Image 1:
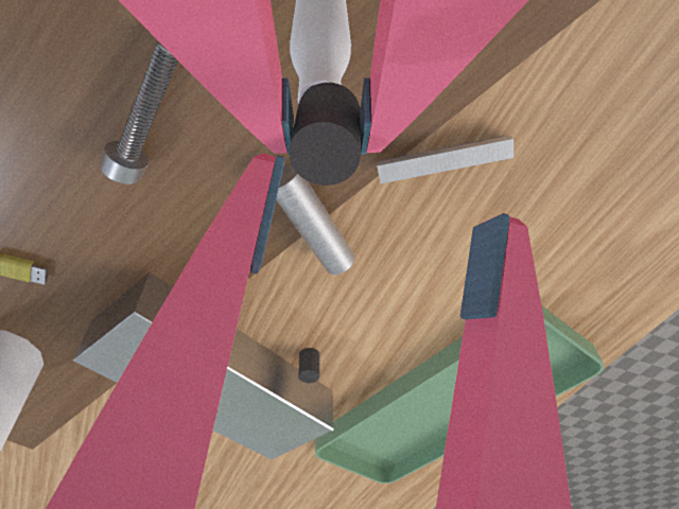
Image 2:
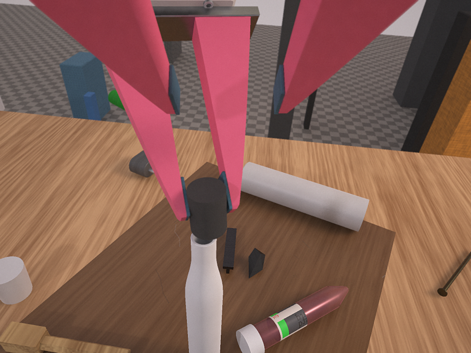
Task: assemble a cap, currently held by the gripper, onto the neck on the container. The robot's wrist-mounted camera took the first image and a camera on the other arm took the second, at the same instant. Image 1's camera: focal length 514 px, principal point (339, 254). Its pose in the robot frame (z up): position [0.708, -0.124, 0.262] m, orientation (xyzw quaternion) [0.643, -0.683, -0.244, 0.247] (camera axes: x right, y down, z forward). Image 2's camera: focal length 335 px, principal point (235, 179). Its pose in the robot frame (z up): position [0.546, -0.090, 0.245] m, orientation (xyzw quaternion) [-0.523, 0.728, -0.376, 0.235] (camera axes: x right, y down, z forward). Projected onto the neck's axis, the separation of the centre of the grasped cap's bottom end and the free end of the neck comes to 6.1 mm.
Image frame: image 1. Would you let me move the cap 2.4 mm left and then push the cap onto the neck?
Not yet. Tilt the cap's tail end 3° right, pivoting on its leading end. Then make that move, and push it straight on.
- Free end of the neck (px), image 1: (319, 101)
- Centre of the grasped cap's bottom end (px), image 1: (329, 112)
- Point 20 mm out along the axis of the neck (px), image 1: (319, 136)
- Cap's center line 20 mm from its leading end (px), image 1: (325, 150)
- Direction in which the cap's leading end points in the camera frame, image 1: [0.03, -0.65, 0.76]
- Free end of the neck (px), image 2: (203, 236)
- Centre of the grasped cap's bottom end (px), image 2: (208, 226)
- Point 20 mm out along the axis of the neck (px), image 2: (203, 204)
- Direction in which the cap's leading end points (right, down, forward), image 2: [0.00, 0.78, 0.62]
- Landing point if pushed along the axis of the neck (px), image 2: (208, 236)
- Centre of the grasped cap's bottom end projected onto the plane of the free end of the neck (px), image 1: (328, 102)
